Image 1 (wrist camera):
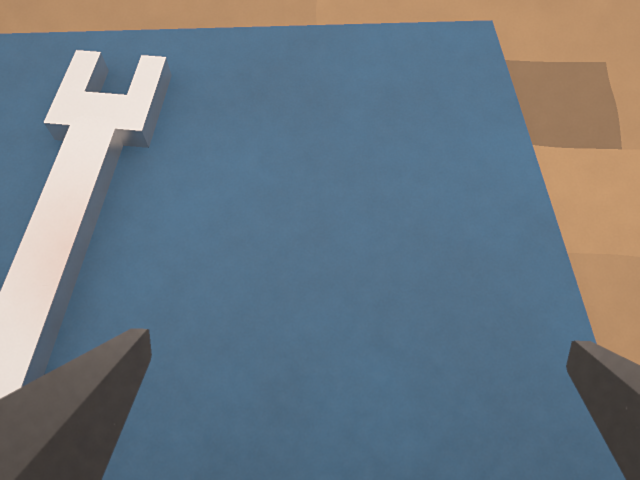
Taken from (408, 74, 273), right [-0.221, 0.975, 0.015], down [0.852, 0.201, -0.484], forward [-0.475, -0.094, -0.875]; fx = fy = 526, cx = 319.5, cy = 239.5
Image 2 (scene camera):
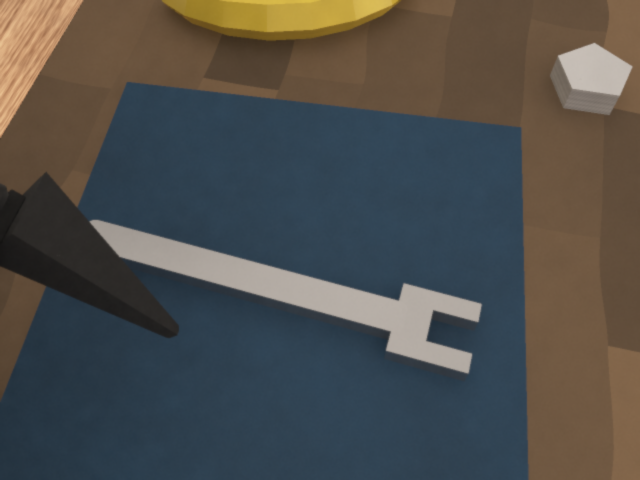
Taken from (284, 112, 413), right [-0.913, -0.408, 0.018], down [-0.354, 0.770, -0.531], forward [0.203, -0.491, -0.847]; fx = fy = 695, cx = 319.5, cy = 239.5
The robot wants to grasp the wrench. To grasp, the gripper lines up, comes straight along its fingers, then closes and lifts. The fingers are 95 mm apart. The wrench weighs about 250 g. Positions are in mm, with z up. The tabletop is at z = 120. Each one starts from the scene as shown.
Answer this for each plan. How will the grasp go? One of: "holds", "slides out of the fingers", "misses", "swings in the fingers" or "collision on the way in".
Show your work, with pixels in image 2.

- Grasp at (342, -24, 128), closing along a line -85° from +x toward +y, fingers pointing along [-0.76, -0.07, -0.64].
Open fingertips: (277, 389) and (346, 215)
Their height above the table: 8 mm
Way in: clear.
The fingers overlap it by 7 mm from their tips.
Width at the pads: 16 mm
Once gripped, the pads press on it head-on.
Weight: about 250 g
Center of mass: (289, 292)
The pads can hold that.
Answer: holds

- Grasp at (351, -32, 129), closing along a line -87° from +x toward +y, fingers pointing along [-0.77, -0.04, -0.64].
Open fingertips: (263, 362) and (339, 196)
Their height above the table: 9 mm
Way in: clear.
The fingers overlap it by 5 mm from their tips.
Width at the pads: 15 mm
Once gripped, the pads press on it about 5° from head-on.
Weight: about 250 g
Center of mass: (289, 292)
The pads can hold that.
Answer: holds

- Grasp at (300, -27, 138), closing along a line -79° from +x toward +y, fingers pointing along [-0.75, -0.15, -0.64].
Open fingertips: (385, 419) and (419, 226)
Their height above the table: 18 mm
Way in: clear.
Between the pads: nothing. They close 7 mm to the side of it.
Answer: misses
